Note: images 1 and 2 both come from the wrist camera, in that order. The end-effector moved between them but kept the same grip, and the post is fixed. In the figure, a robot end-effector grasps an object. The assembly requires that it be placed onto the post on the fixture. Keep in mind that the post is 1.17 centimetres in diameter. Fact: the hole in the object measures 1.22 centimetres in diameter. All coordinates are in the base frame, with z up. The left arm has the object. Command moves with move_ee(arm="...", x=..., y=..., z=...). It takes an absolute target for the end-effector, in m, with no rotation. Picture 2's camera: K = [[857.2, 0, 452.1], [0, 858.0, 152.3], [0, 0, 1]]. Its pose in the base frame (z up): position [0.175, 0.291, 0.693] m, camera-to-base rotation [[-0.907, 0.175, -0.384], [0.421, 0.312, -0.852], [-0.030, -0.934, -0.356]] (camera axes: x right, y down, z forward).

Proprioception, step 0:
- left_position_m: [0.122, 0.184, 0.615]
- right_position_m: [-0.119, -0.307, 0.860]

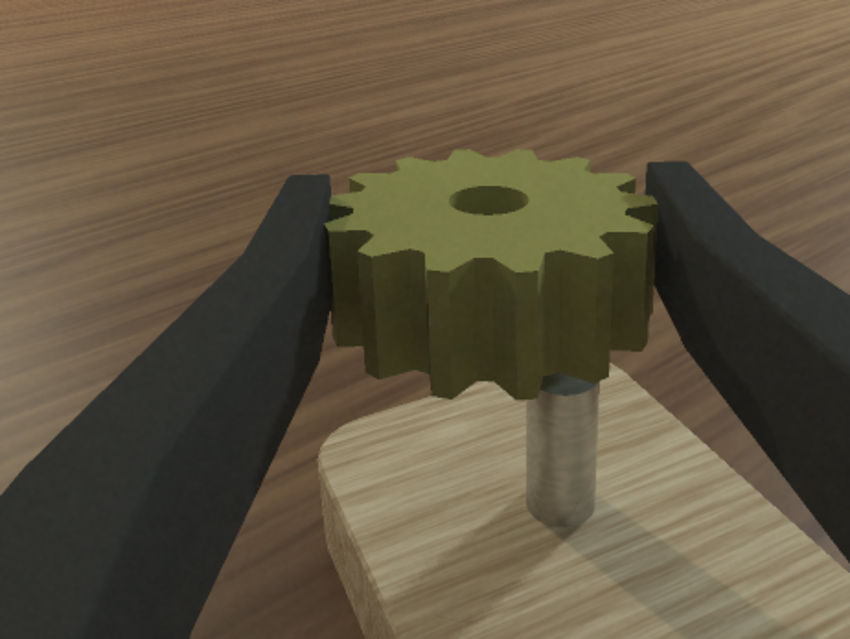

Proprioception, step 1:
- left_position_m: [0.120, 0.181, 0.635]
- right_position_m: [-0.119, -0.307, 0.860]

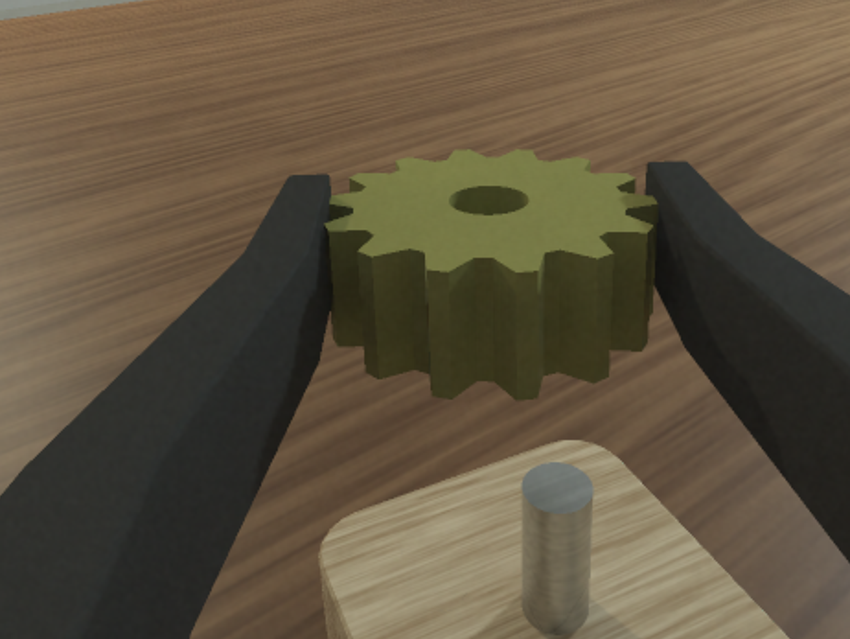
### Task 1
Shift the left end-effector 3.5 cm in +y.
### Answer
move_ee(arm="left", x=0.120, y=0.216, z=0.635)

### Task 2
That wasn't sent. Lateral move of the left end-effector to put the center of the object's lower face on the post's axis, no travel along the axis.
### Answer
move_ee(arm="left", x=0.113, y=0.191, z=0.635)
